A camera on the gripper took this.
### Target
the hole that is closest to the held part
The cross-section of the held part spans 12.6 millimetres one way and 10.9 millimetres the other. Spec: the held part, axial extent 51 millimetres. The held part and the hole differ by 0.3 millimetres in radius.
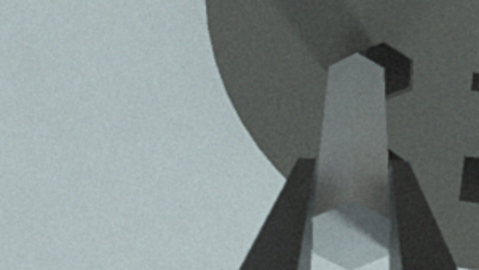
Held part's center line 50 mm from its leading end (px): [351, 234]
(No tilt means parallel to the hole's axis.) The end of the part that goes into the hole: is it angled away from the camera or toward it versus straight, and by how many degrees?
Away from the camera, 10°
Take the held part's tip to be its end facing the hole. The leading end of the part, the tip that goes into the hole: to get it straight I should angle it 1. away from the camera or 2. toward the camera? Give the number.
2
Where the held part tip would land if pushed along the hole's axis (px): [361, 67]
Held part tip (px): [355, 81]
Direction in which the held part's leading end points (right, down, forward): [0.01, -0.54, 0.84]
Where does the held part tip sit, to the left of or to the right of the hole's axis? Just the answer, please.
Left
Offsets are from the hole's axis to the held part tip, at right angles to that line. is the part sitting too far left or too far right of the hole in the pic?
too far left
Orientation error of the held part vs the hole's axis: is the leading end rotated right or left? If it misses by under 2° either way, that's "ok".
Left
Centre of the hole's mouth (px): [382, 72]
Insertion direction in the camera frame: [0.20, -0.62, 0.76]
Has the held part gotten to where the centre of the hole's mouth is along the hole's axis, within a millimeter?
No
